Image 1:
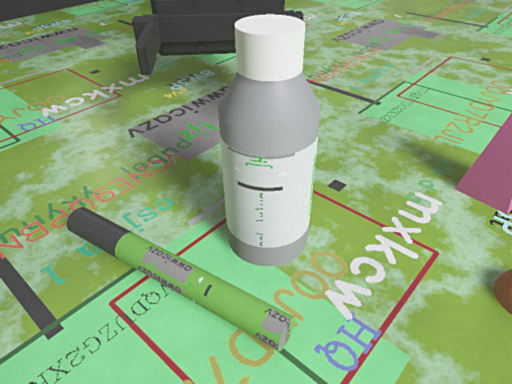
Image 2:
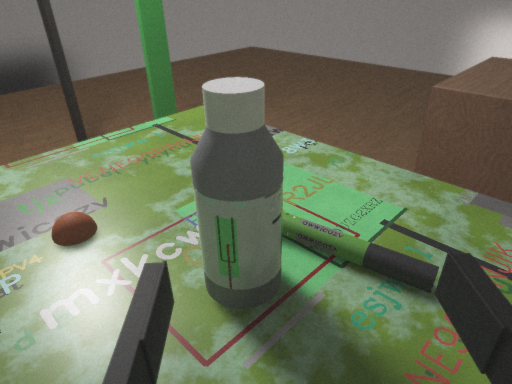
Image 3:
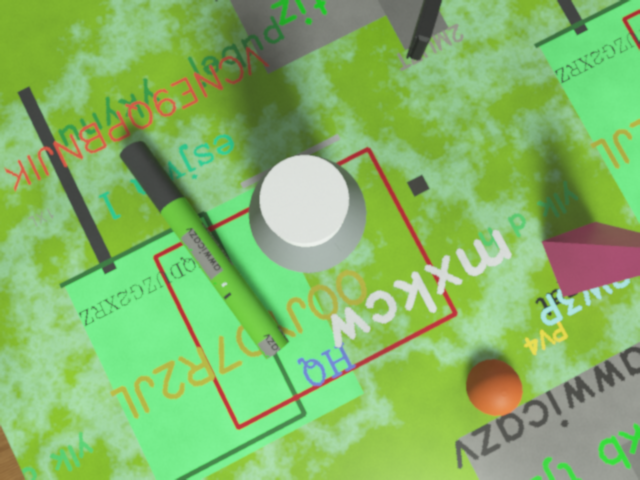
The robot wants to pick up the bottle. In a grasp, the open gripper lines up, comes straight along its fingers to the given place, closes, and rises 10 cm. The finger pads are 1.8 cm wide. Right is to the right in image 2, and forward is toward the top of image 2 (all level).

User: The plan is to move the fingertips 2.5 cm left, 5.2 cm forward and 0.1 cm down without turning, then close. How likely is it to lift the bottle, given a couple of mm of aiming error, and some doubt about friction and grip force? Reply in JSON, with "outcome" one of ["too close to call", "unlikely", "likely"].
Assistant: {"outcome": "unlikely"}

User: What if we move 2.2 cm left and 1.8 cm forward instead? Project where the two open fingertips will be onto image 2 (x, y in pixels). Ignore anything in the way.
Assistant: [121, 246] and [359, 239]

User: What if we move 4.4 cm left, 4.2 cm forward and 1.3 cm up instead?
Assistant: [79, 184] and [294, 178]

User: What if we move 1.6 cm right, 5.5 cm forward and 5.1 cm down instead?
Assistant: [235, 277] and [402, 272]
